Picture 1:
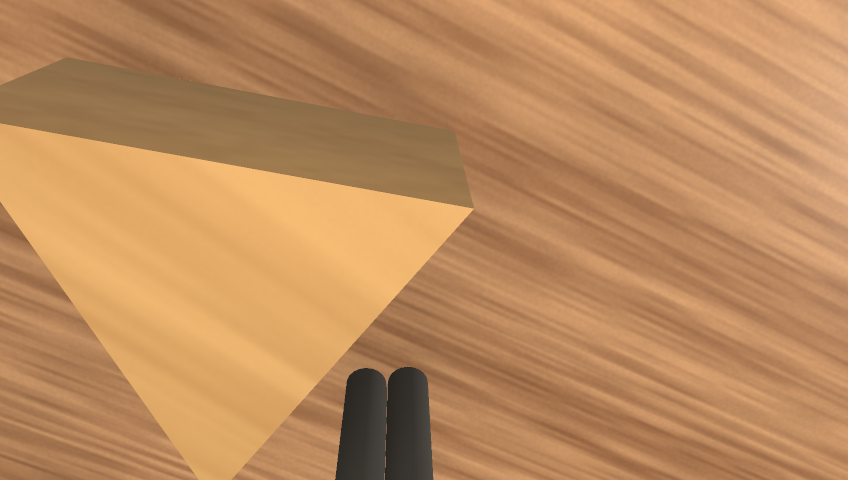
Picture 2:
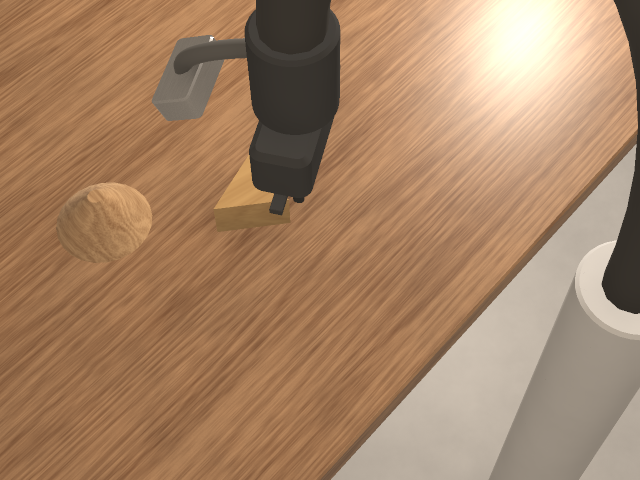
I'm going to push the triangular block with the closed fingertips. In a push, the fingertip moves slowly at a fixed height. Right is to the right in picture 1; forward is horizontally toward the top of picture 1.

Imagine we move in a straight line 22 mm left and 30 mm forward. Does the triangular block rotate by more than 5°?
Yes.
